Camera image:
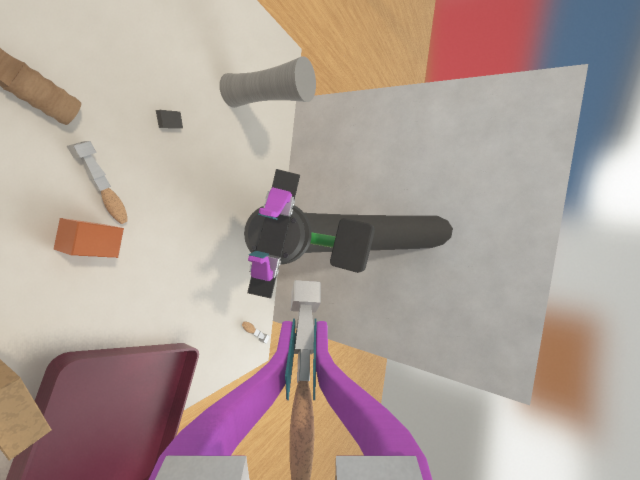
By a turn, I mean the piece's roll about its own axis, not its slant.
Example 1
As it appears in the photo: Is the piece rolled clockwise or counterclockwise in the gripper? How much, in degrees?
Clockwise, 10 degrees
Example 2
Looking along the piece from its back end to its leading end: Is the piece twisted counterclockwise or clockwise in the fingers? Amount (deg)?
Clockwise, 10 degrees
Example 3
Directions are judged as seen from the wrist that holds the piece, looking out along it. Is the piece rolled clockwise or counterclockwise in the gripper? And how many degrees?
Clockwise, 10 degrees
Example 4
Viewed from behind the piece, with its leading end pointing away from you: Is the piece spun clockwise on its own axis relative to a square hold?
Yes
